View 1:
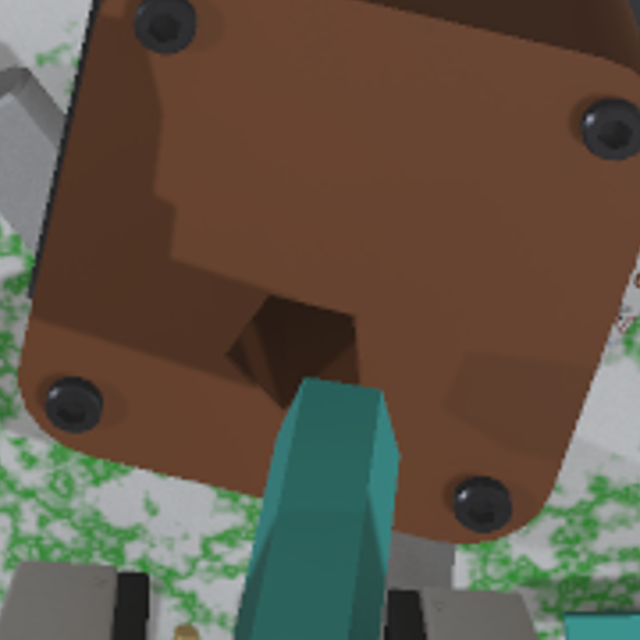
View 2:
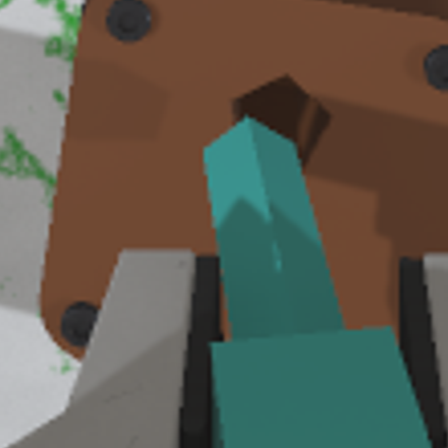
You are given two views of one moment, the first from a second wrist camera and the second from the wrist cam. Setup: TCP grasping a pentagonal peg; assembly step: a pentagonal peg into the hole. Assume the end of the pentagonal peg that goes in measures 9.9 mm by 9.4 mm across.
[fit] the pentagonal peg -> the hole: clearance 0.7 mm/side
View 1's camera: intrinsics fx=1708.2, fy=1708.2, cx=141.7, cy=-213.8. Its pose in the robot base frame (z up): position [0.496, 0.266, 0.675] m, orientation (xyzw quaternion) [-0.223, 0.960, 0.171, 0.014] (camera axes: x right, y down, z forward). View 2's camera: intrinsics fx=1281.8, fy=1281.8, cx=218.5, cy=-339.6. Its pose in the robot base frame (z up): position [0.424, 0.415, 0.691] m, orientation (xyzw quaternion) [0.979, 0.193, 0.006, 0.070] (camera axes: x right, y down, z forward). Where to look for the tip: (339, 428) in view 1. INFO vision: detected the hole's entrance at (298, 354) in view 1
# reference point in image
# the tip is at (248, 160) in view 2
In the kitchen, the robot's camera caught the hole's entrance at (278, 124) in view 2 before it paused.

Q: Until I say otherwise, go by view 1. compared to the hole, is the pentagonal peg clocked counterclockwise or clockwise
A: counterclockwise

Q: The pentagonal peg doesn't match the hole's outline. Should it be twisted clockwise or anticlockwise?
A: clockwise

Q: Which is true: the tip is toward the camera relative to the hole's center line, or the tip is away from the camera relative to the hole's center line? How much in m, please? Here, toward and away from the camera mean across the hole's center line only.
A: 0.001 m away

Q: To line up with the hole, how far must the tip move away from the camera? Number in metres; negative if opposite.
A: -0.001

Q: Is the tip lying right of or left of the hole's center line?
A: Right

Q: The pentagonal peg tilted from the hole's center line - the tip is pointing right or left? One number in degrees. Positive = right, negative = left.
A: 6.3

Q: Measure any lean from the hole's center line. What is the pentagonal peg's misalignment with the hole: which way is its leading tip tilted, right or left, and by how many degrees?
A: Right, 6.3 degrees
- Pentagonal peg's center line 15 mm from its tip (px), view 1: (317, 557)
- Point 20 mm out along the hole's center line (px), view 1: (293, 525)
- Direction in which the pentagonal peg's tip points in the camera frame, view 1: [0.21, -0.27, 0.94]
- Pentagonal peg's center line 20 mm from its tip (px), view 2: (274, 282)
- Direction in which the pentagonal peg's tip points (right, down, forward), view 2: [-0.10, -0.19, 0.98]
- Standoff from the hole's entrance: 0.008 m
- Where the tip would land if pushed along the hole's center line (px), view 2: (248, 122)
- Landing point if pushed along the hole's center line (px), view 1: (338, 362)

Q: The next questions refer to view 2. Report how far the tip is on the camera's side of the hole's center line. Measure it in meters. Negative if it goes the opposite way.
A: 0.000

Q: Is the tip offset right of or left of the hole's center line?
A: Left

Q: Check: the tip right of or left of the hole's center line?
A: Left
